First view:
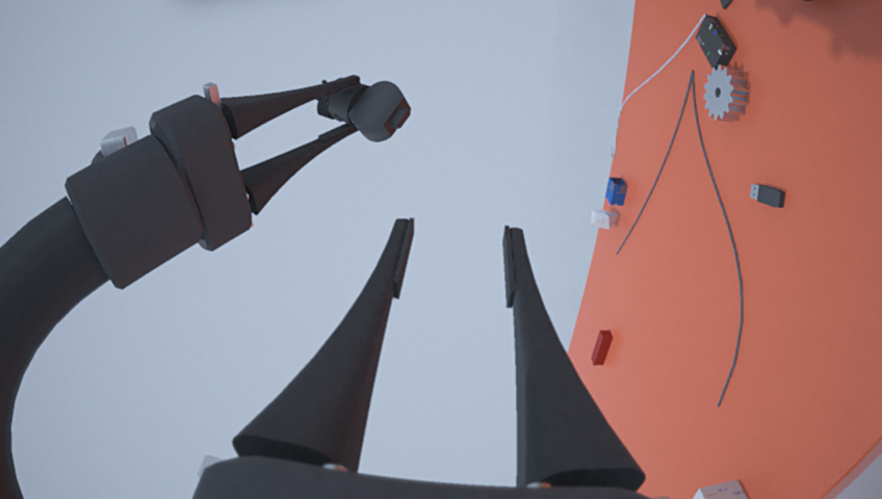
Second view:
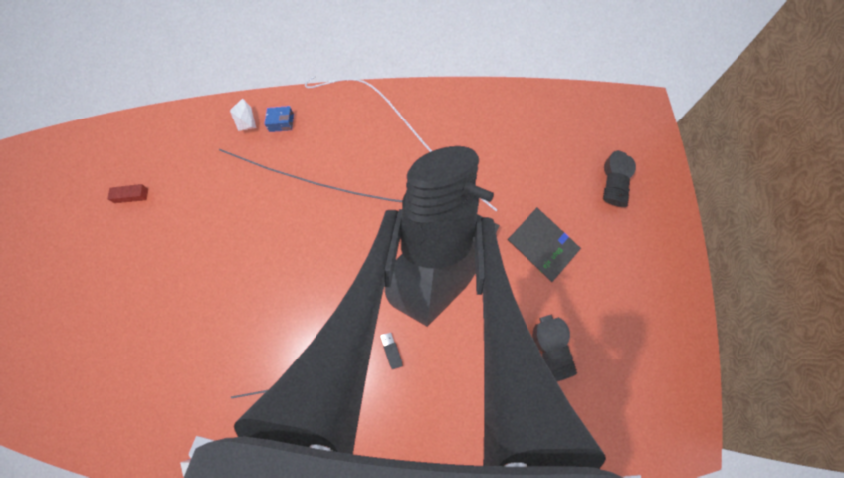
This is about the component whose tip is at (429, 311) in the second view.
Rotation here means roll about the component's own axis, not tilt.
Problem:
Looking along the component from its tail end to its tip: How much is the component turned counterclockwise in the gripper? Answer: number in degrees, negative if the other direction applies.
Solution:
-32

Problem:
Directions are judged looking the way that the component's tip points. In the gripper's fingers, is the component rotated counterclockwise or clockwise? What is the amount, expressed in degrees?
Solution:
32° clockwise

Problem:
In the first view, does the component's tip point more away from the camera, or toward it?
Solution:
Toward

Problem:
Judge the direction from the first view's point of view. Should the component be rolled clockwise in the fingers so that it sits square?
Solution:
Yes
